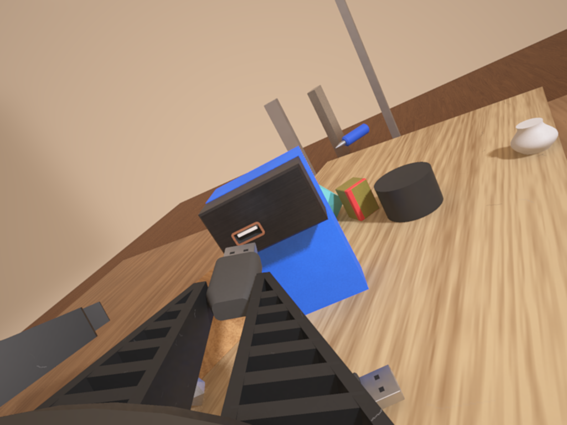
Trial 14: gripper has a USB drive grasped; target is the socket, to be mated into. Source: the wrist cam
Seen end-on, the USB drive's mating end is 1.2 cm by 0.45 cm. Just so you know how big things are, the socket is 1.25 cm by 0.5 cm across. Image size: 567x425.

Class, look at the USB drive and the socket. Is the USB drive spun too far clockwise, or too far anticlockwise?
clockwise
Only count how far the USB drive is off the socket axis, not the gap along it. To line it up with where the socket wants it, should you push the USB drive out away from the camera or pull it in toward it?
Push out
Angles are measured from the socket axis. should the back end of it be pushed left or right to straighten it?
left
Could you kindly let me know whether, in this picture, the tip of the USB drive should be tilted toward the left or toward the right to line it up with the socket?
The tip should be tilted toward the right.
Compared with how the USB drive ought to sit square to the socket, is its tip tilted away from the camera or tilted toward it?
Away from the camera
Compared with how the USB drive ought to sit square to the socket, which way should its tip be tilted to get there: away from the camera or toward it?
Toward it
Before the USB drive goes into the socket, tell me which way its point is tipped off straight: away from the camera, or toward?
Away
